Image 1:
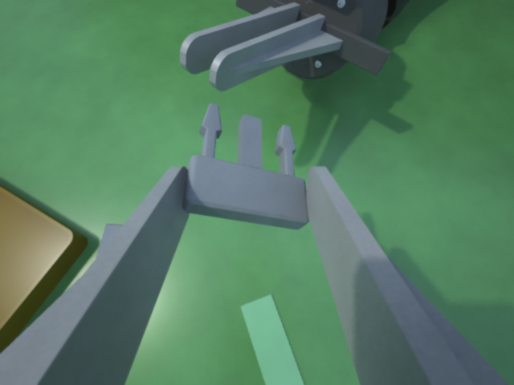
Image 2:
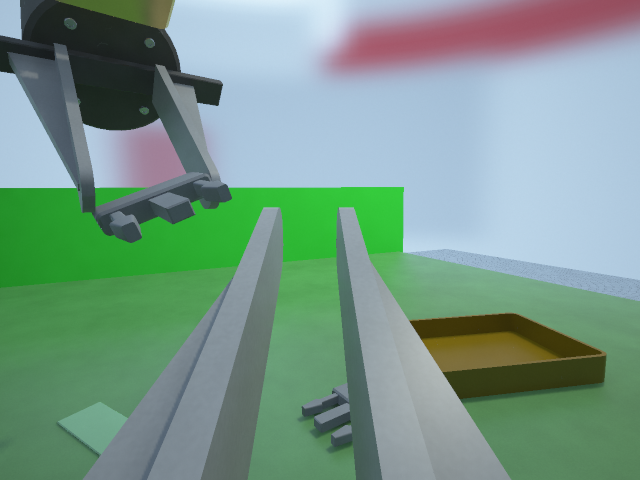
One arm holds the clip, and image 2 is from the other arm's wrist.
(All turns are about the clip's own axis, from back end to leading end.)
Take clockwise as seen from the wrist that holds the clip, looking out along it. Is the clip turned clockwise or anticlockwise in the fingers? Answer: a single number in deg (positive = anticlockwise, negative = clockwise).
-22
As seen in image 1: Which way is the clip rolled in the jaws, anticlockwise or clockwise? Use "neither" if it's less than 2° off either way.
Clockwise
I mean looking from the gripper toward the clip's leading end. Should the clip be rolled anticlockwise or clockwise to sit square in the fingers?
Anticlockwise
